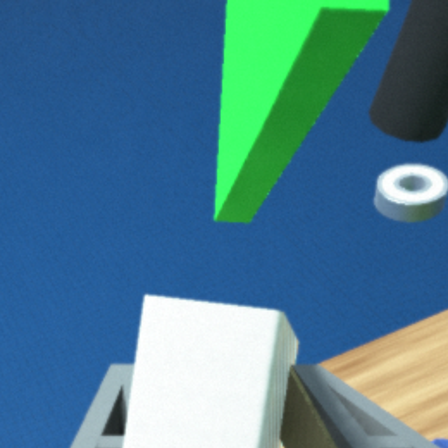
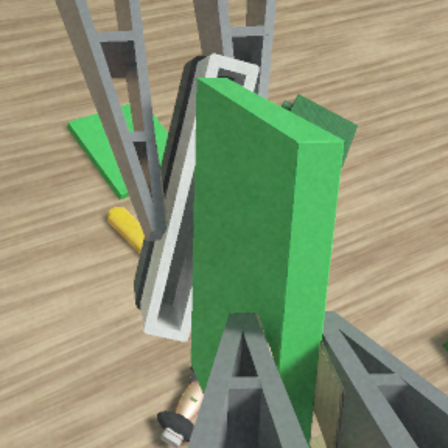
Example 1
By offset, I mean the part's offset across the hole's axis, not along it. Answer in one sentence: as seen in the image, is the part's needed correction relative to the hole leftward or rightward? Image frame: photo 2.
Its needed correction is rightward.
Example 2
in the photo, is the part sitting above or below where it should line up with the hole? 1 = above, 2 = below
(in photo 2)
2
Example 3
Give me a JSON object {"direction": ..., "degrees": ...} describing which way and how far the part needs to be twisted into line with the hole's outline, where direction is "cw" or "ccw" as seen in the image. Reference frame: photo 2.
{"direction": "cw", "degrees": 14}
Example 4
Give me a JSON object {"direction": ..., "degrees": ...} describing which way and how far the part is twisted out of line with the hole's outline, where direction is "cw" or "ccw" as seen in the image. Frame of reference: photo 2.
{"direction": "ccw", "degrees": 14}
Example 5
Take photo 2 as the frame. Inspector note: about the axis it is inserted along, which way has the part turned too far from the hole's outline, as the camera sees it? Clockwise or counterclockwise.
counterclockwise
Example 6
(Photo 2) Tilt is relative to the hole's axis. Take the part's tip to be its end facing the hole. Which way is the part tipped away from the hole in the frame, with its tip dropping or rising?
rising
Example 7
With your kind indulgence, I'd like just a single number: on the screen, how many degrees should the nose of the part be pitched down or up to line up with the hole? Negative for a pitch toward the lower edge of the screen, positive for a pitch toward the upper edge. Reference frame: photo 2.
-8°
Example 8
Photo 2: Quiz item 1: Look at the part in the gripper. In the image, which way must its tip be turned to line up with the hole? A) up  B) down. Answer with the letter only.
B
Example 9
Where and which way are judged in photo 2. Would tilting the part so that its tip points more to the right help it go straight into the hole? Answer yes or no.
yes
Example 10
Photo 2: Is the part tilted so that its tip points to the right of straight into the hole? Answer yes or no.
no
